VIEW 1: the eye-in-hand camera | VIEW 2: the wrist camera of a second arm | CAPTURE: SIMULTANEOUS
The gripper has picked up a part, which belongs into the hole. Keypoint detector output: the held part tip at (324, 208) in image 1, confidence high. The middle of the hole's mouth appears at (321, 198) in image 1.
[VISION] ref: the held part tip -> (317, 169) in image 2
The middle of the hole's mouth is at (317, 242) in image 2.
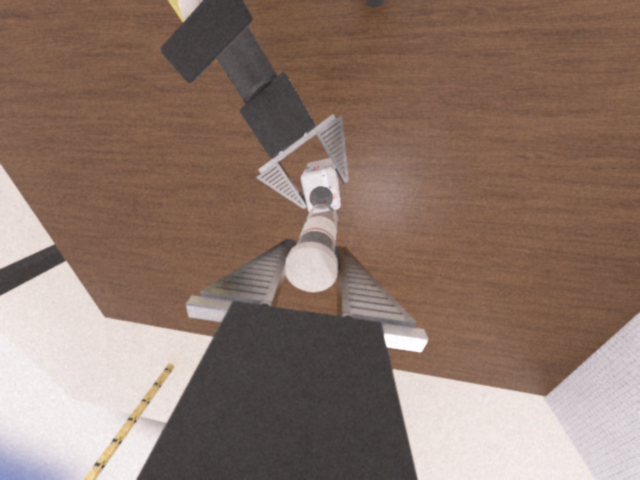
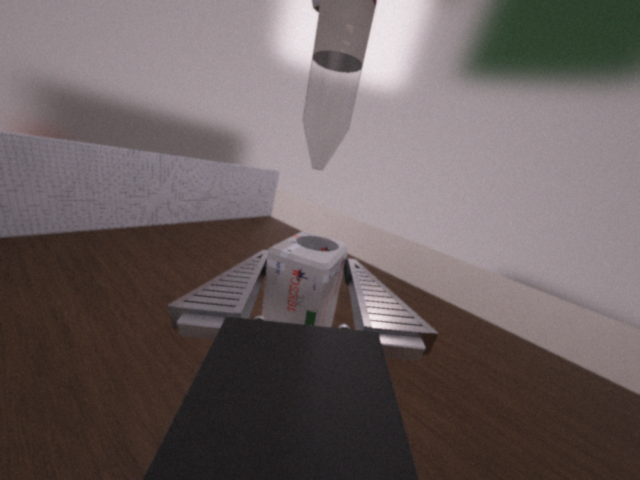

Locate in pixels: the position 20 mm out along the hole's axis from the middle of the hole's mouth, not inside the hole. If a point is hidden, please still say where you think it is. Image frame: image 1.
(320, 203)
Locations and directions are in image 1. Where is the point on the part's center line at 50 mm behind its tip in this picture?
(319, 230)
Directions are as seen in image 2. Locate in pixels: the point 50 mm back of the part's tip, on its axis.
(336, 66)
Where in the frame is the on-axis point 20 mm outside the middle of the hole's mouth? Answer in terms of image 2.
(322, 213)
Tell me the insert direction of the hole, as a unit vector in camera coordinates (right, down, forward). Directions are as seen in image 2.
[-0.14, 0.93, 0.34]
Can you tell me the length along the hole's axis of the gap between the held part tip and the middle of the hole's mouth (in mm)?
45.4 mm
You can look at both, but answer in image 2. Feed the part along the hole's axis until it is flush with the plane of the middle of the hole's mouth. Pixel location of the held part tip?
(306, 241)
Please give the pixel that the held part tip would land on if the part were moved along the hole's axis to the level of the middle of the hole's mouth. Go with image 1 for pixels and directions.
(326, 194)
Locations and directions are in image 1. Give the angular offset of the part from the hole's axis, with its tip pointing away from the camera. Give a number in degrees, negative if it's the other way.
0
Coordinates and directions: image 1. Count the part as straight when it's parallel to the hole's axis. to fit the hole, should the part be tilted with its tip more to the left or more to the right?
left
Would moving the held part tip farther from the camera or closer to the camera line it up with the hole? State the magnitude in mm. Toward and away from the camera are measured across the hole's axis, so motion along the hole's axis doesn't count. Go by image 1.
Farther, 4.5 mm
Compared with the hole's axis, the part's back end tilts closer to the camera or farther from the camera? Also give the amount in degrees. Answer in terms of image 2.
Closer, 2 degrees
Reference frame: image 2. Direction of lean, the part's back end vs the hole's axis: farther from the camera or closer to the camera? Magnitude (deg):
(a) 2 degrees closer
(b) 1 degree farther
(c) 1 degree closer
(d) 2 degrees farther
a
